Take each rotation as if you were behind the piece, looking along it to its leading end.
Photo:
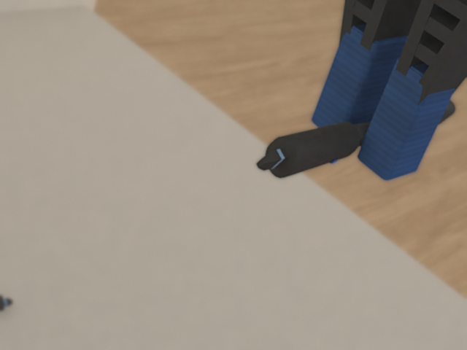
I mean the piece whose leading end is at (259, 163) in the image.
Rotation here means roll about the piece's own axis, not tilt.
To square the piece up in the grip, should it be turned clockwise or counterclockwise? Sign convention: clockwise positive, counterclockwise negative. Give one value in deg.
+25
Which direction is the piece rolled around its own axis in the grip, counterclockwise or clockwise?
Counterclockwise
